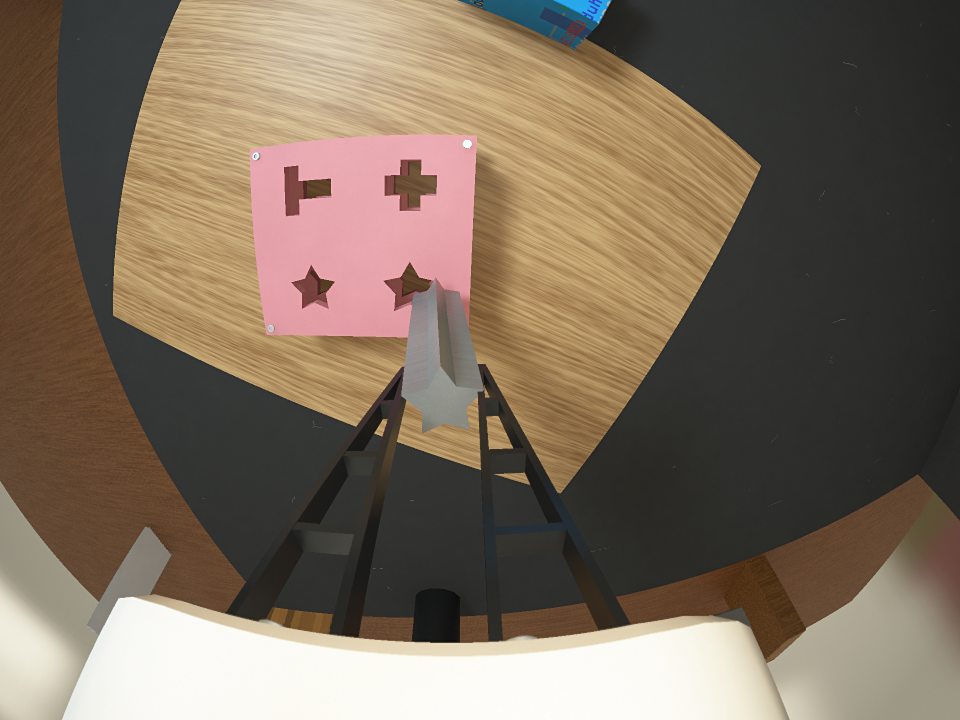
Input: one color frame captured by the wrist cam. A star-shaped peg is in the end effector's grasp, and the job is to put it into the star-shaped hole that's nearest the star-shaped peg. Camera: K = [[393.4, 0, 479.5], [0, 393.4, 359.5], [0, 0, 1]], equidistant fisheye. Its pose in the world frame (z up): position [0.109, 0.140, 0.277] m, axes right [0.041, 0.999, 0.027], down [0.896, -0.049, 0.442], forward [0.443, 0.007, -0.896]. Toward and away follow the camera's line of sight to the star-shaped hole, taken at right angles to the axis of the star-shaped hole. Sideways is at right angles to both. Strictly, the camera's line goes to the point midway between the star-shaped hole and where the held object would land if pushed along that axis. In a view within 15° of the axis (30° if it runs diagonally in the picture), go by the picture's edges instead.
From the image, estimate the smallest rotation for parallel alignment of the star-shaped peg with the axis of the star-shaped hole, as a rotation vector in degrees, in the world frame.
[5, 0, 0]
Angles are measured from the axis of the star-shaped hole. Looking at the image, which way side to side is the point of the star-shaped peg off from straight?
Left
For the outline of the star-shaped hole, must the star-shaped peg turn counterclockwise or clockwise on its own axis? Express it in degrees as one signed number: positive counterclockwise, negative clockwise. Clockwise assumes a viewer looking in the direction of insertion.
-4.0
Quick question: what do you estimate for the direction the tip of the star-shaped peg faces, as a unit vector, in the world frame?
[-0.01, -0.09, -1.00]
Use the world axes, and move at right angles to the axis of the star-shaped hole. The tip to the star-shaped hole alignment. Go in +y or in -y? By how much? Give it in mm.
18 mm -y
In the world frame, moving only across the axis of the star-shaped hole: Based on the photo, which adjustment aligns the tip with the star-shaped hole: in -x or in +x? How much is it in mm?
4 mm -x
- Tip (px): x=436, y=300
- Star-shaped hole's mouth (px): x=410, y=289
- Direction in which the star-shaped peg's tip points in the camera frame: [-0.12, -0.44, 0.89]
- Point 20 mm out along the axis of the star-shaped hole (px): x=405, y=298
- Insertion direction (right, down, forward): [-0.03, -0.44, 0.90]
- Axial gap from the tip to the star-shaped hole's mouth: 12 mm
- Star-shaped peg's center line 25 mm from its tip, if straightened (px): x=433, y=313
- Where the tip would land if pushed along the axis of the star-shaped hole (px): x=438, y=294
